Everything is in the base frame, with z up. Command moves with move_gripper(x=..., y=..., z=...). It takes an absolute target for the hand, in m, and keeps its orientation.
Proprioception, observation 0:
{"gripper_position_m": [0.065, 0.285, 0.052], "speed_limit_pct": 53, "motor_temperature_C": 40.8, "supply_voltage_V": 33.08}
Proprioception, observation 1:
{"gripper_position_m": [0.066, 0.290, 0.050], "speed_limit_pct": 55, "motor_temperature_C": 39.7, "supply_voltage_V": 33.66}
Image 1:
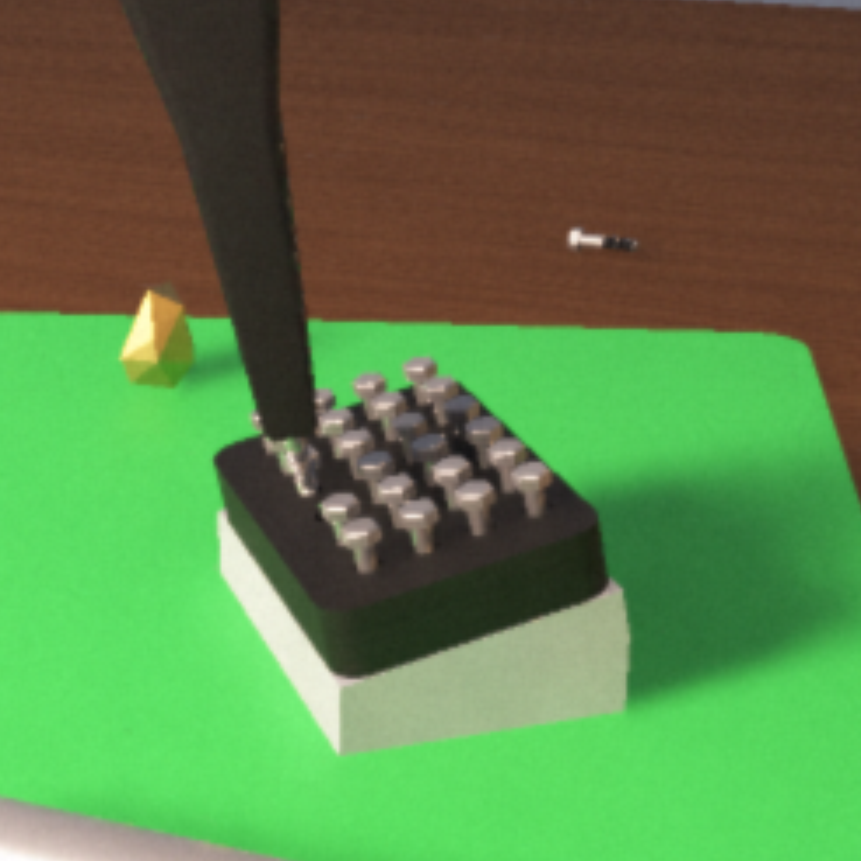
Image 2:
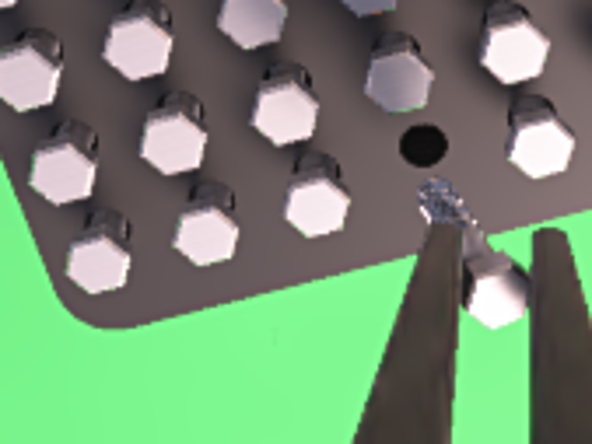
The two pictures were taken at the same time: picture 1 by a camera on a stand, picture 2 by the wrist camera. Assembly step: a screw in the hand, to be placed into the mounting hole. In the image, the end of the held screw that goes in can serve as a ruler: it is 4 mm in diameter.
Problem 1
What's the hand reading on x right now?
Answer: 0.066

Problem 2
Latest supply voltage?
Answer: 33.66 V

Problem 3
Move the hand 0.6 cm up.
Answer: move_gripper(x=0.066, y=0.290, z=0.056)
